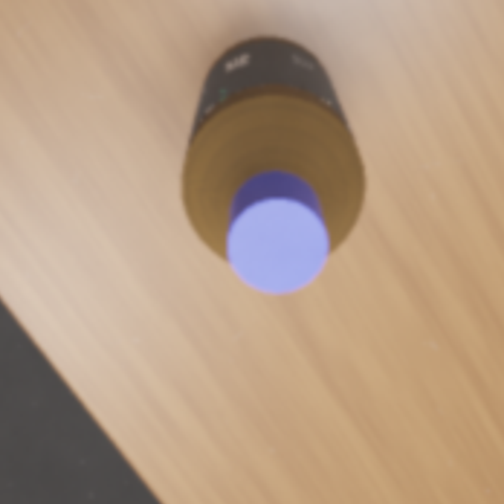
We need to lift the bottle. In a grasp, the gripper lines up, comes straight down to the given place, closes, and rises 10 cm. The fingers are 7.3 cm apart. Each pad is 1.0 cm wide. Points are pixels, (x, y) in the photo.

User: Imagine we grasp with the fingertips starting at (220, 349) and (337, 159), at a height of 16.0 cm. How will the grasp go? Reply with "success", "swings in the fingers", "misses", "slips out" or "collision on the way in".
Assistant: success
